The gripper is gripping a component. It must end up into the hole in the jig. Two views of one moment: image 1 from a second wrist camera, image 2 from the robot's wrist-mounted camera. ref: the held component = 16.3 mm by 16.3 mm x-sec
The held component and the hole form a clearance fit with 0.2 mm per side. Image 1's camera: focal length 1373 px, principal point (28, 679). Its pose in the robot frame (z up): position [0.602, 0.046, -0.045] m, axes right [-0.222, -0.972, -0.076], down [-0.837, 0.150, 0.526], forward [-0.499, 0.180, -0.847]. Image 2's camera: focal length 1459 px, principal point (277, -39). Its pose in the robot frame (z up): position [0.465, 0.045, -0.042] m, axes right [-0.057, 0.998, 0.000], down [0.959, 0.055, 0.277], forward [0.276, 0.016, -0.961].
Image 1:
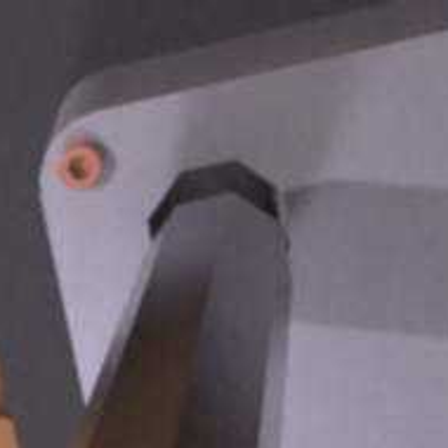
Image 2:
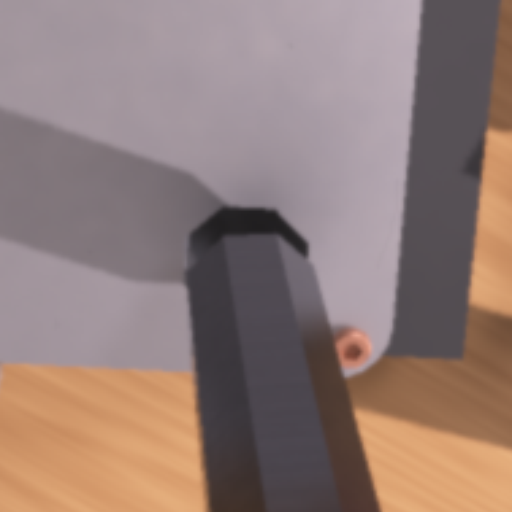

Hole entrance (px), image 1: (218, 234)
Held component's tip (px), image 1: (217, 268)
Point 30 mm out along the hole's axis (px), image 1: (230, 307)
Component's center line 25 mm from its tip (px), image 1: (201, 340)
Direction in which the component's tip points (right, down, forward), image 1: [0.18, -0.54, 0.82]
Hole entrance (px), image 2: (245, 263)
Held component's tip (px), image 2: (250, 292)
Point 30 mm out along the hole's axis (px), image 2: (240, 387)
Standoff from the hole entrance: 10 mm
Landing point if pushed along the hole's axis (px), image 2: (251, 255)
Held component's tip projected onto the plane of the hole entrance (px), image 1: (214, 246)
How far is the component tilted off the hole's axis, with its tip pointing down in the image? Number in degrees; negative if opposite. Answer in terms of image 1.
-1.5
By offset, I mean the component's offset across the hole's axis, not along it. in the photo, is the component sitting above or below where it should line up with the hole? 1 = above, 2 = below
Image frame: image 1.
2
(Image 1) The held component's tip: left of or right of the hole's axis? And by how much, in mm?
0 mm
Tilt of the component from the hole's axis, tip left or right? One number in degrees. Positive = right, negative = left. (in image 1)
6.0
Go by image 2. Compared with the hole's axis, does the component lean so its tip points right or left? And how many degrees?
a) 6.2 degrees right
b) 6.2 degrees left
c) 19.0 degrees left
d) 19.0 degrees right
b
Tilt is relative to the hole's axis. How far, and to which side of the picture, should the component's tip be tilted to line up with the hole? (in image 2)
6.2° to the right
